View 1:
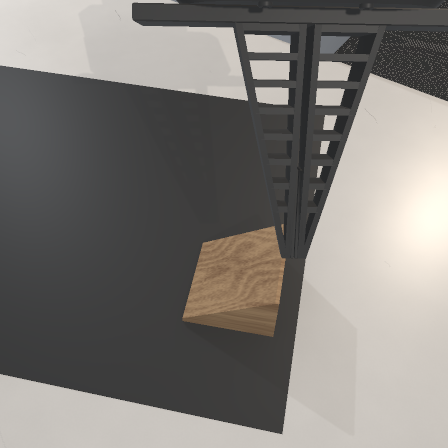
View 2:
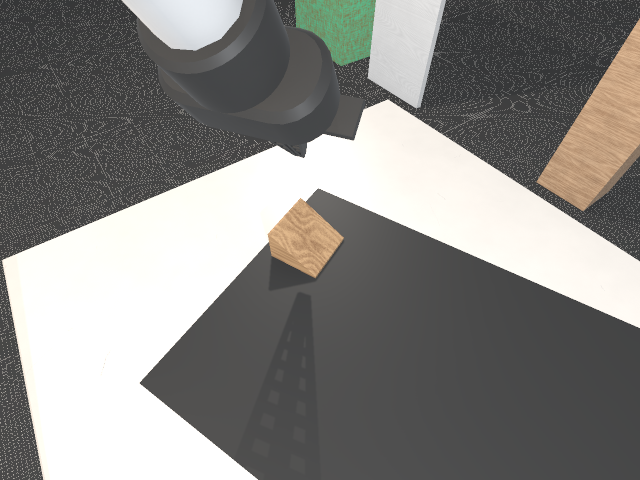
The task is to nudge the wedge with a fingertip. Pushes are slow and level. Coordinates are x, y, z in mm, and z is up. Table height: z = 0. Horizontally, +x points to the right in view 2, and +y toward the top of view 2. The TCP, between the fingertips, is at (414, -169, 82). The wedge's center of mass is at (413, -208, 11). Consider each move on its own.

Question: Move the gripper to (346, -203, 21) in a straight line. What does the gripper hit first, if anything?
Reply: Nothing

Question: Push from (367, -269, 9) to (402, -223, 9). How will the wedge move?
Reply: It slides along with almost no turn.
